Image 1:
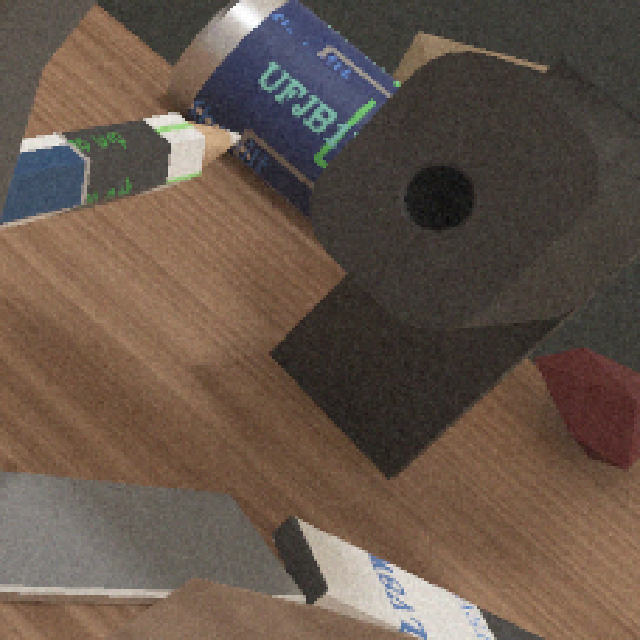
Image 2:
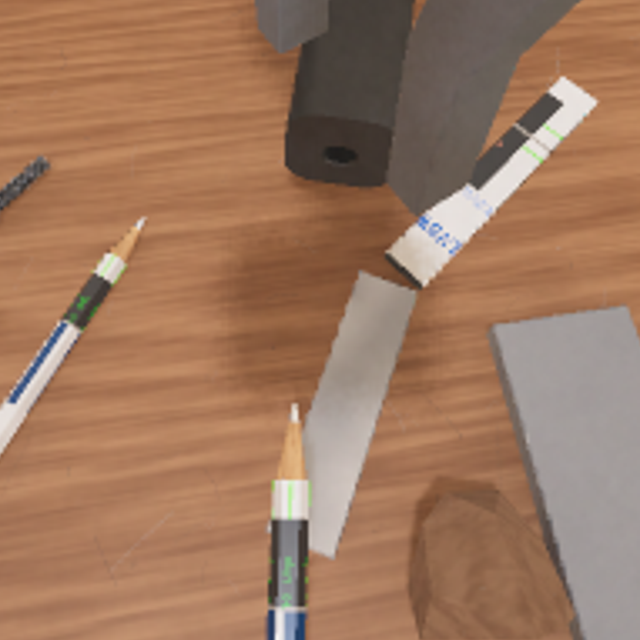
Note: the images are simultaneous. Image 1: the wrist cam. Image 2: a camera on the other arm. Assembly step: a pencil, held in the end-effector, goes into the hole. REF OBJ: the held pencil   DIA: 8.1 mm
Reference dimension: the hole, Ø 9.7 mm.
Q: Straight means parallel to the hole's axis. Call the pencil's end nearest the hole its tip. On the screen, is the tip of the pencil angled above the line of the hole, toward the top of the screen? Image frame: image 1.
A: Yes

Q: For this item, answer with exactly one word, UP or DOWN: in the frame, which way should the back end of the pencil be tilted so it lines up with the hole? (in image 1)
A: UP

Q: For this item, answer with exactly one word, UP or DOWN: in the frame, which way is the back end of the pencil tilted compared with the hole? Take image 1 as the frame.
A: DOWN

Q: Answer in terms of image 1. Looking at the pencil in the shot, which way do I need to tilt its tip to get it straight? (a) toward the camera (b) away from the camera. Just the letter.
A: a

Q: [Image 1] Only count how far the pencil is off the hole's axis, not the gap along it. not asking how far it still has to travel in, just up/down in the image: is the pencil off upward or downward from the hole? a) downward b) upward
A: b

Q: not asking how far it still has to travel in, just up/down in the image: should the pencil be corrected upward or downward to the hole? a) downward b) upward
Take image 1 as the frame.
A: a

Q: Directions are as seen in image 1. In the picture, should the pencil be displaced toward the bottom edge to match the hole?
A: Yes
